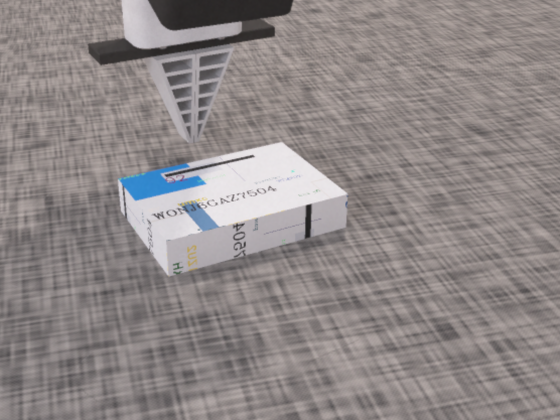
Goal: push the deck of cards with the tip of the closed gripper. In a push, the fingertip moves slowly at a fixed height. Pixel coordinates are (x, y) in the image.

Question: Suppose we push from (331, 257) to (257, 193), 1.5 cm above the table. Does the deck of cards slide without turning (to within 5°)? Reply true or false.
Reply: false
